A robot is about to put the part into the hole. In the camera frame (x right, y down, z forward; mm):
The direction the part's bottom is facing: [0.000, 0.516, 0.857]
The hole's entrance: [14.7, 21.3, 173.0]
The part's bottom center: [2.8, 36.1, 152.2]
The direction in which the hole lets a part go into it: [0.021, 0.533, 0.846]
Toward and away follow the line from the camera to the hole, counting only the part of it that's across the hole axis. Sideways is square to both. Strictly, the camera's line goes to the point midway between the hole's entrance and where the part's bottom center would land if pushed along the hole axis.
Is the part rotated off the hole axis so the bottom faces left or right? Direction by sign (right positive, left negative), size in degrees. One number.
-1.3
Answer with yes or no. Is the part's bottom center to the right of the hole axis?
No
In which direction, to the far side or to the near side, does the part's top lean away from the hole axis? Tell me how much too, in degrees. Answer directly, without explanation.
1.1 degrees to the near side
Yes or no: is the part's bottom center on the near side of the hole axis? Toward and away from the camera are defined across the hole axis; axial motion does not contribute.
Yes
